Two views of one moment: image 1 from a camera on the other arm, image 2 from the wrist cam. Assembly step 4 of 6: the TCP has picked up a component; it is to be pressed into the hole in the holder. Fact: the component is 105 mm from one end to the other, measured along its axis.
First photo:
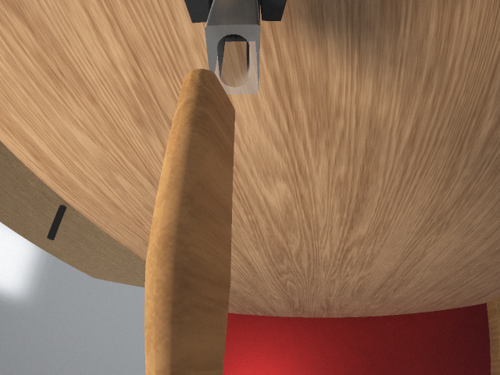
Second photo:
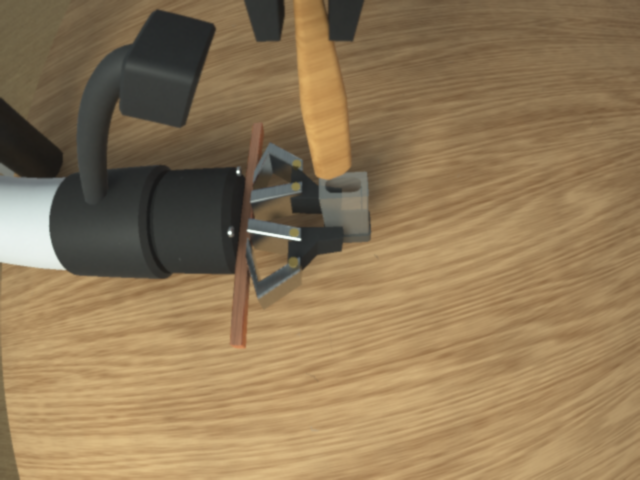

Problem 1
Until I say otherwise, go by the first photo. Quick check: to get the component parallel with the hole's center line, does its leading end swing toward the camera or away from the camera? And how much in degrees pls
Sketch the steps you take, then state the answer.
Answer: If it were straight, the component would be seen about 37° from end-on
It's seen about 37° from end-on
Its rear end leans 37 - 37 = 0°
Answer: 0°
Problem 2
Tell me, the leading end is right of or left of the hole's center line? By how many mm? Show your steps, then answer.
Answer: Leading end at (212, 86), hole at (233, 62)
Gap along the axis ≈ 14.8 mm
Pushed straight in, it lands at (217, 52)
Its miss has a component of 17.4 px left
Scale that way ≈ 3.91 px/mm
Offset = 17.4 / 3.91 = 4.5 mm
Answer: 4.5 mm left
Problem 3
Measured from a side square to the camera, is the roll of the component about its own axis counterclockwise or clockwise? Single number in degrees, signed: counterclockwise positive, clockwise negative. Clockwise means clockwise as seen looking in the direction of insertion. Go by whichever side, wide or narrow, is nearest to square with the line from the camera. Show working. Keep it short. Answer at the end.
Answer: Across its leading end, its midline runs from (203, 89) to (220, 83)
Square to the camera, that would run from (202, 85) to (221, 87)
So it's rolled about 33° counterclockwise
Answer: +33
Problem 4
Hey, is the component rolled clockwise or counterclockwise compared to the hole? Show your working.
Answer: Across its leading end, its midline runs from (203, 89) to (220, 83)
Matched to the hole, that would run from (202, 87) to (221, 86)
So it's rolled about 21° counterclockwise
Answer: Counterclockwise
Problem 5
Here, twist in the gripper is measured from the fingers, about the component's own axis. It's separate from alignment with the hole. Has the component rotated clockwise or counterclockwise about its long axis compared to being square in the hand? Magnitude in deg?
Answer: 21° counterclockwise
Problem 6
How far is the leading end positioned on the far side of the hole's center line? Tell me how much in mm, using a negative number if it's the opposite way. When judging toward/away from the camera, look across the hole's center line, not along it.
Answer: -2.4
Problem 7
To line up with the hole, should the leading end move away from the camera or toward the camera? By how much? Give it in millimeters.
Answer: 2.4 mm away
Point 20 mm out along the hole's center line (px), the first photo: (230, 112)
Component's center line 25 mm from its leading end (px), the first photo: (199, 183)
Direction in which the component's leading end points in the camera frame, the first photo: [-0.01, -0.84, 0.55]
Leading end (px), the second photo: (334, 173)
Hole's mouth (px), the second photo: (343, 185)
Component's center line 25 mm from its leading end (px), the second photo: (328, 131)
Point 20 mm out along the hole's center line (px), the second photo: (340, 157)
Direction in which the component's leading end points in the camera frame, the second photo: [0.11, 0.43, 0.90]
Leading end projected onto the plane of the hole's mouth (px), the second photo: (336, 193)
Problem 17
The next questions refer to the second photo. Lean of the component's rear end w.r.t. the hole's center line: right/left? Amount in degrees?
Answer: 0°
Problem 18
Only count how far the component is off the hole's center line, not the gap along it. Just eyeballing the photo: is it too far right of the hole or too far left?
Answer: It's too far left.
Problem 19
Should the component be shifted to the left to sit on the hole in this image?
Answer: No
